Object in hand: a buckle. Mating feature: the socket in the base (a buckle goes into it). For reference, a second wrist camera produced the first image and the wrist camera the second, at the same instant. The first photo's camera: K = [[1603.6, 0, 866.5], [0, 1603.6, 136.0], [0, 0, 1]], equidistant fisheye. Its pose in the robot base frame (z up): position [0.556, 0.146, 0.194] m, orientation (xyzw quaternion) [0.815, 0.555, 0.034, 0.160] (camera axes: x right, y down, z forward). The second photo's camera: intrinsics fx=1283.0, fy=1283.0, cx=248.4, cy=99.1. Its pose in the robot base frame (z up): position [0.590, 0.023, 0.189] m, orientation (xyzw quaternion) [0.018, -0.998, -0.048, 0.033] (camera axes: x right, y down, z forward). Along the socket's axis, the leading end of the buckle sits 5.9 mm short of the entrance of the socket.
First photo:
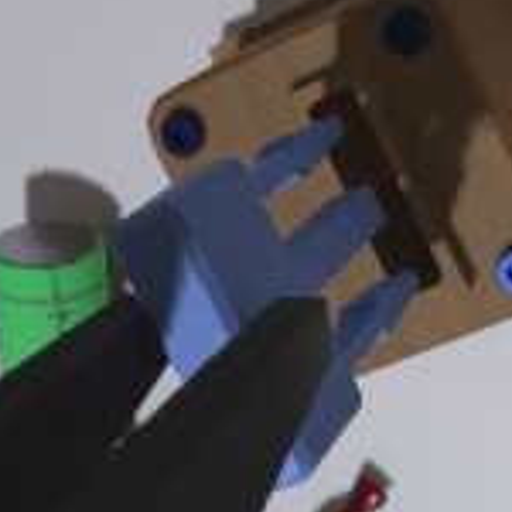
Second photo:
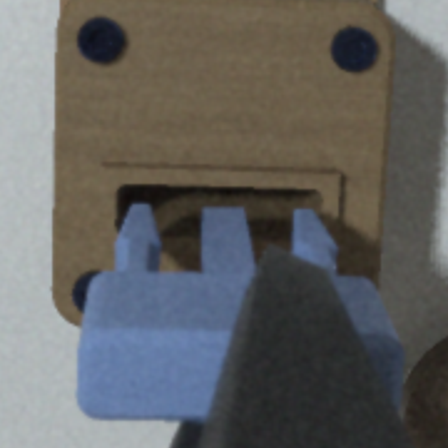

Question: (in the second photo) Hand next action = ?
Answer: It's lined up and straight, so push it straight in.

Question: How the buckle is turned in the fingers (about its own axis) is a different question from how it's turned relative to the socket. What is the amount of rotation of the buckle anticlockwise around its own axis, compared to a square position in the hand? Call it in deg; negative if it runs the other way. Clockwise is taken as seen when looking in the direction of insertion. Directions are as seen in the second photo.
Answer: +22.4

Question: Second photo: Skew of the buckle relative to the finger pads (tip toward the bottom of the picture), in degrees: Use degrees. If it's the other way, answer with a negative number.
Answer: +1.4
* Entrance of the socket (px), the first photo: [375, 194]
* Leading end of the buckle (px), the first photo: [359, 208]
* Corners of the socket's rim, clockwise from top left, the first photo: [303, 106], [351, 84], [447, 281], [398, 300]
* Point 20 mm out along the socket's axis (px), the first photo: [316, 251]
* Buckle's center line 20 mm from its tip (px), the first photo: [297, 269]
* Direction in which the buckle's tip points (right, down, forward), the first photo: [0.02, -0.26, 0.96]
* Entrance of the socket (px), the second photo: [219, 212]
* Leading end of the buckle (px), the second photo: [222, 228]
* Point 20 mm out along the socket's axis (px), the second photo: [226, 266]
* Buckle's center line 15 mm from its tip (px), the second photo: [227, 270]
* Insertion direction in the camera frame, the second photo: [-0.06, -0.20, 0.98]
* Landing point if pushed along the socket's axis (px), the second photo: [220, 213]
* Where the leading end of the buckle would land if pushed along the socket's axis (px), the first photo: [375, 193]
